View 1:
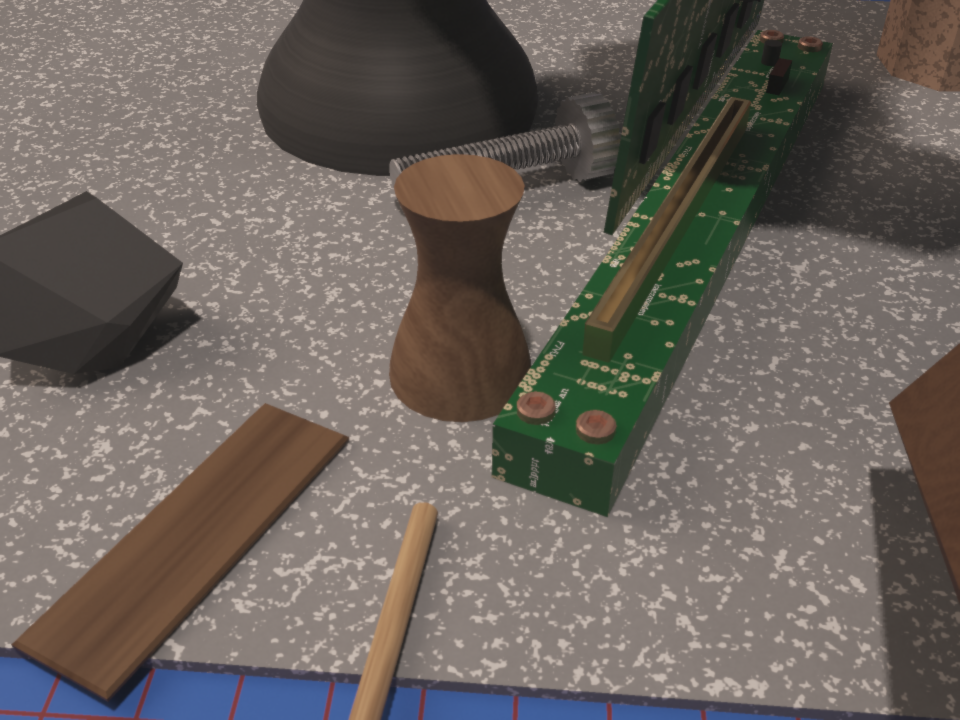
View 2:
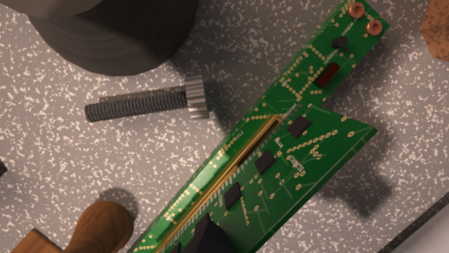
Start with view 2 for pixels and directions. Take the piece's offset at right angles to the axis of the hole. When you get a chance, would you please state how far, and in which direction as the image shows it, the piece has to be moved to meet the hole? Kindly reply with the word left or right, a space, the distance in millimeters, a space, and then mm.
left 3.8 mm
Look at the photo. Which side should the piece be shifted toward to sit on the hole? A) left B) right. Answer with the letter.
A
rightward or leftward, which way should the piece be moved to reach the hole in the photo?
leftward
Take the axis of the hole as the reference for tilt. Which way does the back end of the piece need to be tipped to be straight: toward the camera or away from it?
The back end needs to be tipped toward the camera.
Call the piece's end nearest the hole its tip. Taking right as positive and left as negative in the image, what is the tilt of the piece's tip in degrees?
-2°
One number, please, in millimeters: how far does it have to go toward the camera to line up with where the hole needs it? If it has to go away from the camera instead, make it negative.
-9.4 mm
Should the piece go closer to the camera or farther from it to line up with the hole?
Farther
